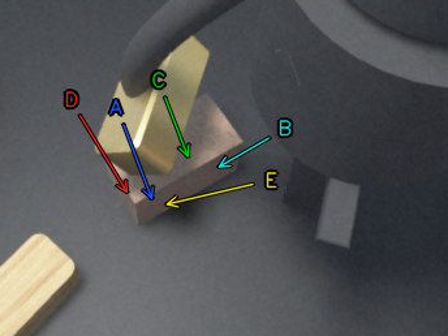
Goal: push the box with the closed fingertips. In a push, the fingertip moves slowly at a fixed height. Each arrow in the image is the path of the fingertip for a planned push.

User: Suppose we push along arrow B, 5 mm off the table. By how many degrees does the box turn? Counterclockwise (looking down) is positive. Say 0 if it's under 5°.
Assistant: -9
